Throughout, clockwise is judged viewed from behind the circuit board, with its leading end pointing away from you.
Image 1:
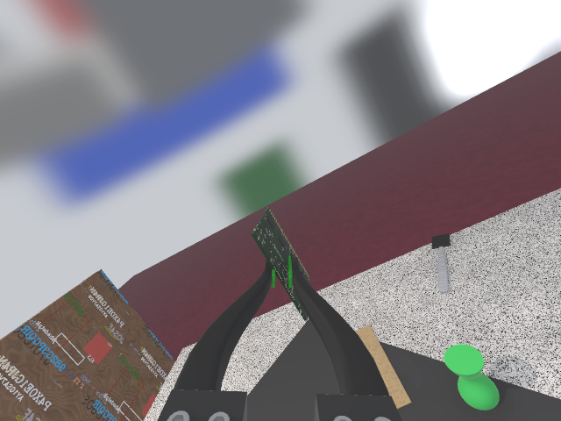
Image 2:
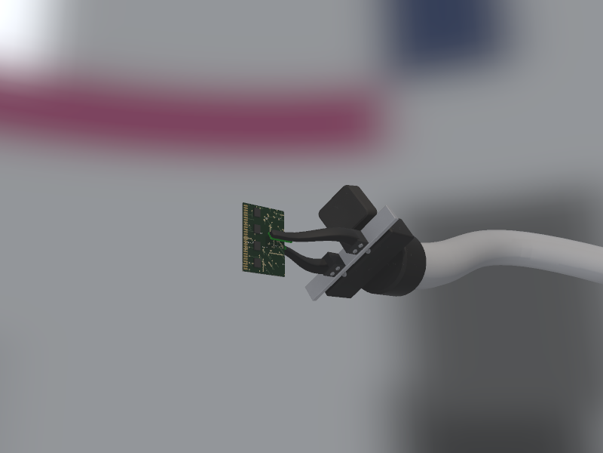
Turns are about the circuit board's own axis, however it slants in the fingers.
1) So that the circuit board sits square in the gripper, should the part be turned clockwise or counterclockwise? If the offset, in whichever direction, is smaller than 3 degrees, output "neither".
Clockwise
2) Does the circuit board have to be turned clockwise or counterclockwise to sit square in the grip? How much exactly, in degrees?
Clockwise, 31 degrees
